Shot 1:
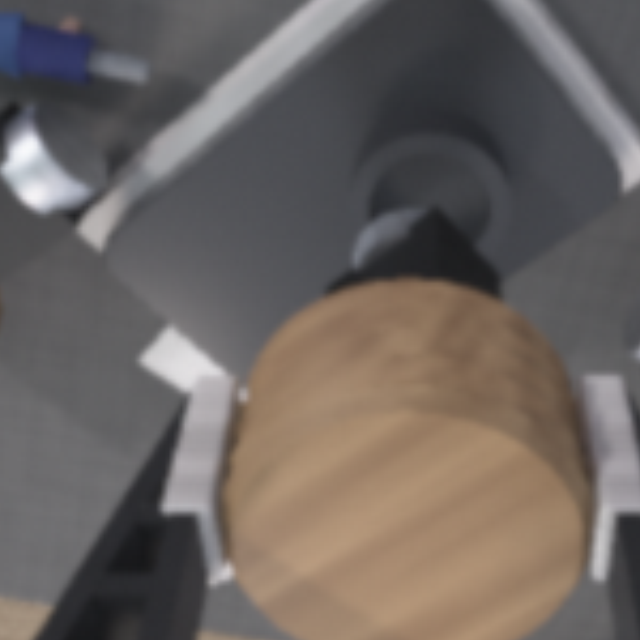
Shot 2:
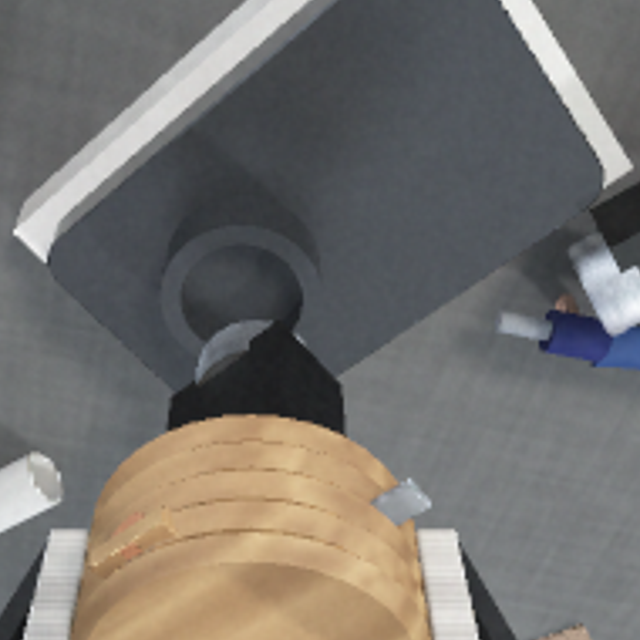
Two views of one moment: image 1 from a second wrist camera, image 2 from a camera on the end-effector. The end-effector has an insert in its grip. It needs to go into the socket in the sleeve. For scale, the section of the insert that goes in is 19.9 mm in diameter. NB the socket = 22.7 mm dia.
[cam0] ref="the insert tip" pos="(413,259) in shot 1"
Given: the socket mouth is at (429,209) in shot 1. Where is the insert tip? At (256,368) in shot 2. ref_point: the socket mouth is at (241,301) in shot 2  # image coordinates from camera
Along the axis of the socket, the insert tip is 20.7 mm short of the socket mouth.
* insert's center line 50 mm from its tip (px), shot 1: (409,446)
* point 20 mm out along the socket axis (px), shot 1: (430,263)
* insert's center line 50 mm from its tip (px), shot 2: (252,572)
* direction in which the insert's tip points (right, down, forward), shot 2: [0.00, -0.67, 0.74]
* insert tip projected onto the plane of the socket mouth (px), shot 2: (257,306)
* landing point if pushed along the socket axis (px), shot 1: (414,204)

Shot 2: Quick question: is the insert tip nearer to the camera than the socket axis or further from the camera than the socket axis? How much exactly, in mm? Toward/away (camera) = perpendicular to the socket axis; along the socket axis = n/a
further, 1 mm

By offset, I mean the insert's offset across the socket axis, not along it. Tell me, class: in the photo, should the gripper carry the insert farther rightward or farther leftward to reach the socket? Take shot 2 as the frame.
It should carry it farther leftward.

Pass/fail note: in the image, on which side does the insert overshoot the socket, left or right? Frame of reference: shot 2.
Right
